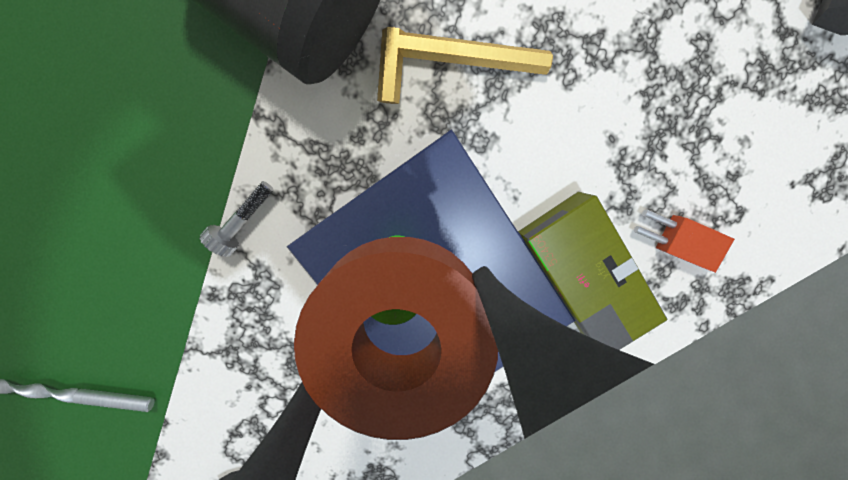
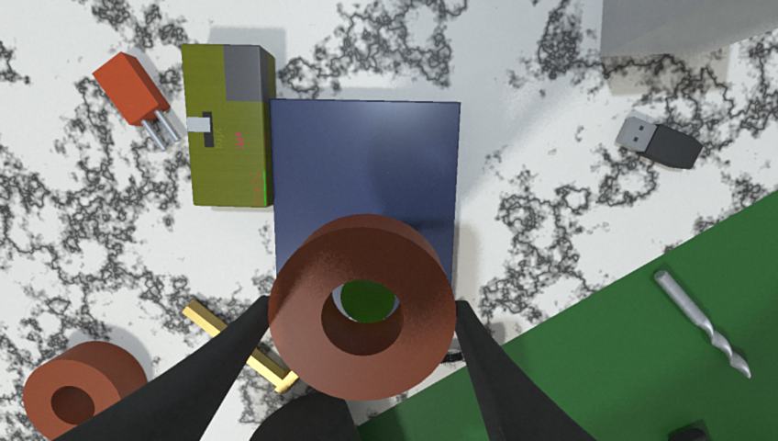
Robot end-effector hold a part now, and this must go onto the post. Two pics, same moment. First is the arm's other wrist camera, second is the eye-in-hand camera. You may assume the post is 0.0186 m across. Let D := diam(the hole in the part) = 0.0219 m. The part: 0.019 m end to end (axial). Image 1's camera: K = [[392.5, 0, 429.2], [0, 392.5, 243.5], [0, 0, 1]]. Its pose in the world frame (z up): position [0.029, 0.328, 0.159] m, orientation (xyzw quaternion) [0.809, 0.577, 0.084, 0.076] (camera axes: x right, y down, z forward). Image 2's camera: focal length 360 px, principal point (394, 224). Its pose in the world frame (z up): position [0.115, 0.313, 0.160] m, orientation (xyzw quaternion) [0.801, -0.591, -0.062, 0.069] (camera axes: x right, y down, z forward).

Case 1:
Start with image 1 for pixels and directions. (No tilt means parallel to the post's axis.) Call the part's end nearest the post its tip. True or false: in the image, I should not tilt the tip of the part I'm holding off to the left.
False

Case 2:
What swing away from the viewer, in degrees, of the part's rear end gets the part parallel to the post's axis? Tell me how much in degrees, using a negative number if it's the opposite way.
0

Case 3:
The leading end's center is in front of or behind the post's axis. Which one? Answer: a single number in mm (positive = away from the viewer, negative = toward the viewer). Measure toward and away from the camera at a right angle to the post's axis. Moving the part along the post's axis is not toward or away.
4

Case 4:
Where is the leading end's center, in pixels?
(401, 320)

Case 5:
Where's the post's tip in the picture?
(392, 296)

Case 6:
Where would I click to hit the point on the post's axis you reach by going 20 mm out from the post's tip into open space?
(389, 324)

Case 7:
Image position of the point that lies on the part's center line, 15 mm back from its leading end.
(397, 344)

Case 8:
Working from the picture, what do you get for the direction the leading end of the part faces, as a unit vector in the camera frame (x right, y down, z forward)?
[-0.01, -0.21, 0.98]

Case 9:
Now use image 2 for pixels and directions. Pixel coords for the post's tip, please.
(367, 297)

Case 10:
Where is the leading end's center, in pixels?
(366, 291)

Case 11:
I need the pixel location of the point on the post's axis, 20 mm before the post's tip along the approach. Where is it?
(361, 325)

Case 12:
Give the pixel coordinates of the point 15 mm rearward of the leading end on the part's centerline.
(363, 312)

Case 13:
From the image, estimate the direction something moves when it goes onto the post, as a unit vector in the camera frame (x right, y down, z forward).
[0.02, -0.18, 0.98]

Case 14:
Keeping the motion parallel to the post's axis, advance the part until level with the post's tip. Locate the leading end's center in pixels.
(369, 283)

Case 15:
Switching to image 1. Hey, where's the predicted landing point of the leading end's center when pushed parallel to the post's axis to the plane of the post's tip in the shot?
(401, 310)
